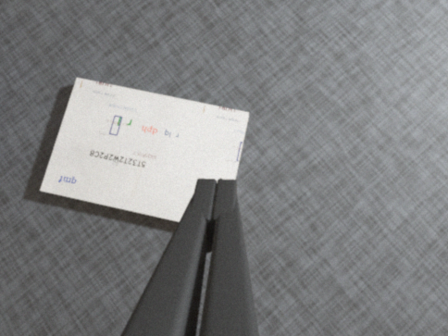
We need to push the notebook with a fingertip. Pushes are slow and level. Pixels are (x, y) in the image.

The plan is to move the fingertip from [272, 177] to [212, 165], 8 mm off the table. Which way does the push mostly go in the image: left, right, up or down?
left

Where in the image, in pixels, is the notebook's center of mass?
[148, 151]

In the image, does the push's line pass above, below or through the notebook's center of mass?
Through it

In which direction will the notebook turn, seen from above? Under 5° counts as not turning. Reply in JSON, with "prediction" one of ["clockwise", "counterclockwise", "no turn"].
{"prediction": "no turn"}
